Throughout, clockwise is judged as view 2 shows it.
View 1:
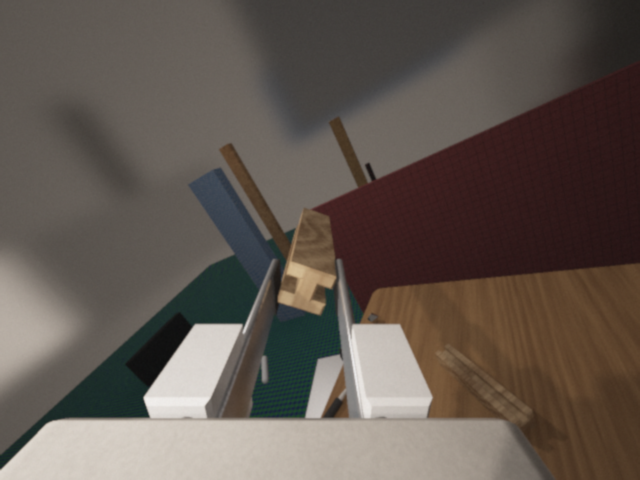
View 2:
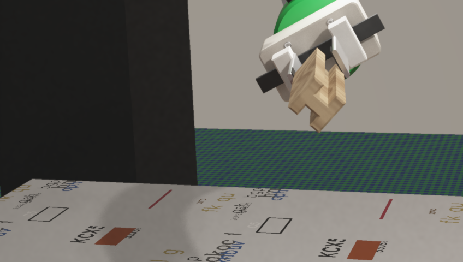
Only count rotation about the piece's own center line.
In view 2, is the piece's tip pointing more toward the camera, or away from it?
toward

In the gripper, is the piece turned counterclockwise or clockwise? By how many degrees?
21° counterclockwise
